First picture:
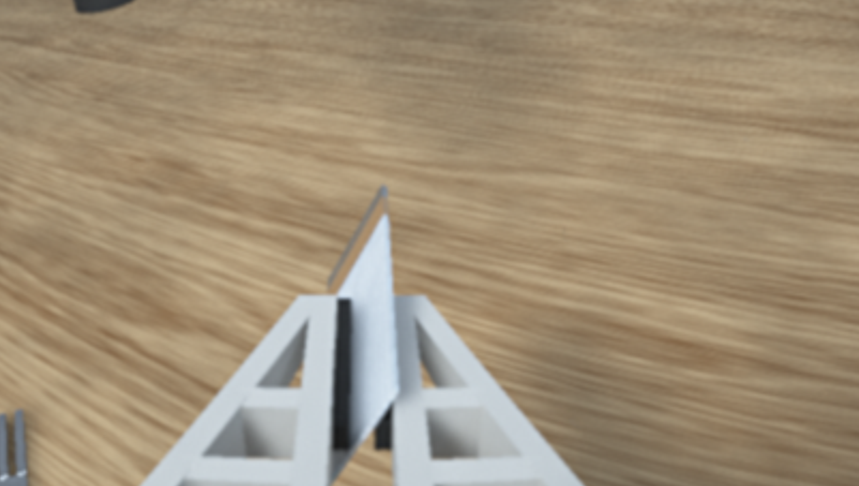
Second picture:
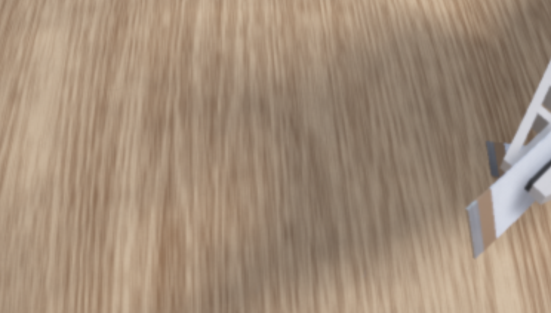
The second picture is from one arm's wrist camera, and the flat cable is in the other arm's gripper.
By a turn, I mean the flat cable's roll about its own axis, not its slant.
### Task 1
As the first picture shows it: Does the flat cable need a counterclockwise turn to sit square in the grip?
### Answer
yes
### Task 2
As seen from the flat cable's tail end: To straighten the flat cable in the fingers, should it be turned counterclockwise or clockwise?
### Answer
counterclockwise
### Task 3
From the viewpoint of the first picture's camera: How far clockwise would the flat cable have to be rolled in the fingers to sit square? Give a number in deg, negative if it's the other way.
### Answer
-26.5
